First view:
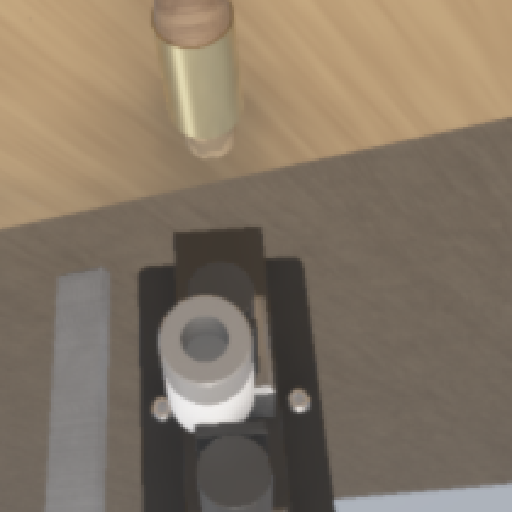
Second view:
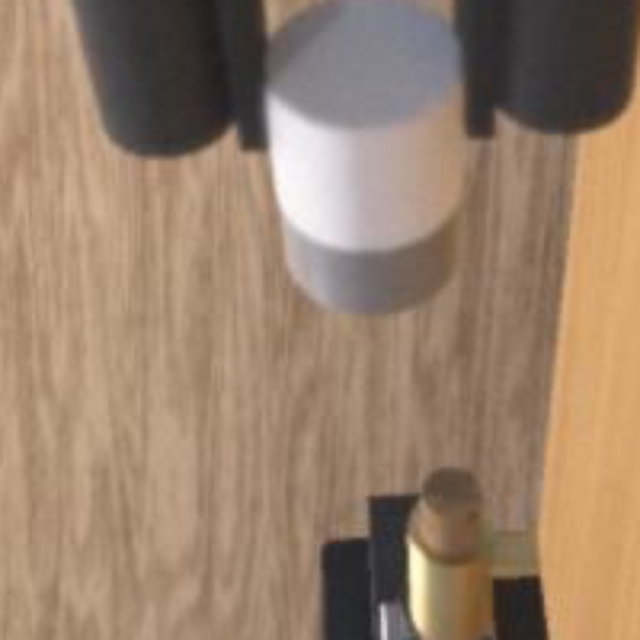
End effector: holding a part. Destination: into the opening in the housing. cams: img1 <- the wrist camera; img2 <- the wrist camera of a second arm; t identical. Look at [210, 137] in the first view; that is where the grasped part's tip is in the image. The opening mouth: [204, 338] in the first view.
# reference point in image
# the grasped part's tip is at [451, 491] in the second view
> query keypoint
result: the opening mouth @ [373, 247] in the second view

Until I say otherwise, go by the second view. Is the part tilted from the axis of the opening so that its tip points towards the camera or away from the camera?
Away

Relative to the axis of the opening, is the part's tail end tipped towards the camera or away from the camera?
Towards

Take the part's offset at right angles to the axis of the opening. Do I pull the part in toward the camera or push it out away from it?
Pull it in toward the camera, 4 mm.

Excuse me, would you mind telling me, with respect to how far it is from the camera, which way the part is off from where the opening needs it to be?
Too far from the camera

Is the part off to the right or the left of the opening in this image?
The right
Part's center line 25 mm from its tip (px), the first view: [194, 30]
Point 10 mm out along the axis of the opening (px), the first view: [201, 313]
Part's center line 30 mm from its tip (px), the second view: [451, 614]
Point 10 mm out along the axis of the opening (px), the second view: [377, 312]
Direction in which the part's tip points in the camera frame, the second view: [-0.07, -0.71, -0.70]
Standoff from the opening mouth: 51 mm
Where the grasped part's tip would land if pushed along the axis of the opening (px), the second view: [451, 211]
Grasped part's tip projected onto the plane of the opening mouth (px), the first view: [223, 295]

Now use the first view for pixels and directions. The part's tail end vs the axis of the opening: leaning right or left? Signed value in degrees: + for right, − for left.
-2

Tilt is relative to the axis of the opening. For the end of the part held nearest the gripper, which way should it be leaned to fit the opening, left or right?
right
